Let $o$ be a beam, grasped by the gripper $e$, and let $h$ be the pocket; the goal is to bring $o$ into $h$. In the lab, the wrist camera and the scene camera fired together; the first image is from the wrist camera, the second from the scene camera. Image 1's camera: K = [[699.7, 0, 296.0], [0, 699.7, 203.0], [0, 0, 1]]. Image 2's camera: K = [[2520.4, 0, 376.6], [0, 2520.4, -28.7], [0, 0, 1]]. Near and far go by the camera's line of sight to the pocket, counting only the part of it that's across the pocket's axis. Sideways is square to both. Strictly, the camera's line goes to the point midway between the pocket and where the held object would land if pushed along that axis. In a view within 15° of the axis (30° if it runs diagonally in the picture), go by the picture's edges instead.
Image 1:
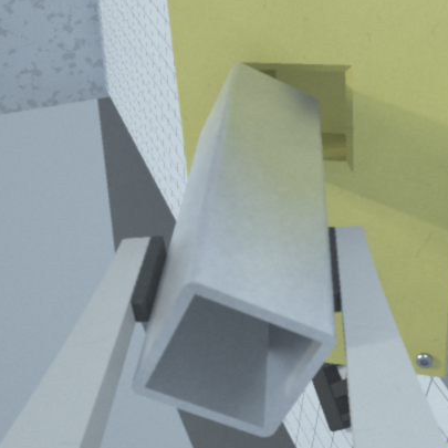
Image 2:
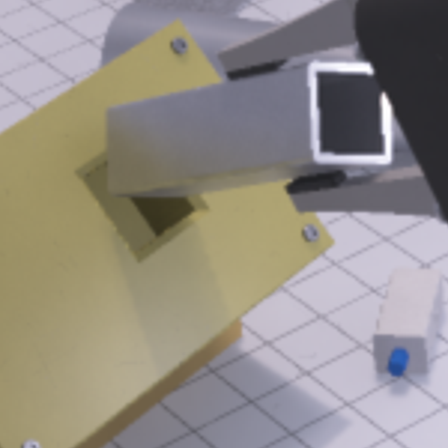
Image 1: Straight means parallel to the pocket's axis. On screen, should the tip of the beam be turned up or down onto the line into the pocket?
down

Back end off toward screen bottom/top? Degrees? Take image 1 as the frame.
Toward screen bottom, 4°

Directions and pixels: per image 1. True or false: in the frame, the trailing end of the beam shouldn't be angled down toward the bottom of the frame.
True

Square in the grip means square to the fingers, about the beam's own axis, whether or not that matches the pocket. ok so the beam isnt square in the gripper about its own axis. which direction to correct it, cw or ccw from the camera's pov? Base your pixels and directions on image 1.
ccw

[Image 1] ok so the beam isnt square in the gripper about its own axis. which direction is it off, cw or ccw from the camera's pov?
cw

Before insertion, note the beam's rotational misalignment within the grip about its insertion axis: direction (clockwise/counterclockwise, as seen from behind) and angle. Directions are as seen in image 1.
Clockwise, 30°

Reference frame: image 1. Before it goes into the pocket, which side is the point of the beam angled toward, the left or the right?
It's angled toward the left.

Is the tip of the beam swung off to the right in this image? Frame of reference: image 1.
No.

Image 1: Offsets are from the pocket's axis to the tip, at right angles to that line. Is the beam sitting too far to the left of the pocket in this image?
Yes

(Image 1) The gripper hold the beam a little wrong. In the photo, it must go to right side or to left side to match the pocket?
Right side

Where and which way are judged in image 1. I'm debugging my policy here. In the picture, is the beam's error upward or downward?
Upward

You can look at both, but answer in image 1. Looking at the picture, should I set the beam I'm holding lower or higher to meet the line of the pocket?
lower

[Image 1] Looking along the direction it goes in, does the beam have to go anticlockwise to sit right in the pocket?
Yes
